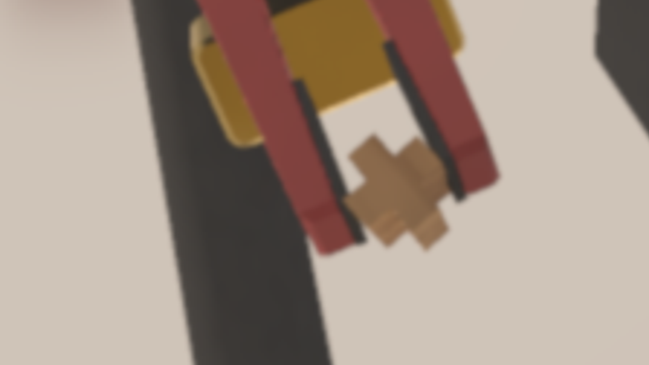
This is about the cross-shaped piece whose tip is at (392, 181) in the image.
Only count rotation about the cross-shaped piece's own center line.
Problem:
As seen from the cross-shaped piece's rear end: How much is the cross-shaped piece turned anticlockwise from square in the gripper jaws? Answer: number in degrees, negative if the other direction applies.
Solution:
-18

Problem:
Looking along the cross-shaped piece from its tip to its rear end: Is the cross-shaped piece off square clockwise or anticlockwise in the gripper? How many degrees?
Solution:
18° anticlockwise
